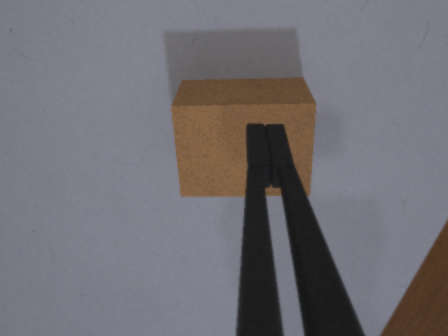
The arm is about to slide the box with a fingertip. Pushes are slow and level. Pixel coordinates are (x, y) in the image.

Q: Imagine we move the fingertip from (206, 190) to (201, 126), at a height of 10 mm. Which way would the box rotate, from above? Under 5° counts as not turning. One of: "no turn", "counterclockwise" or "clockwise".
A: clockwise
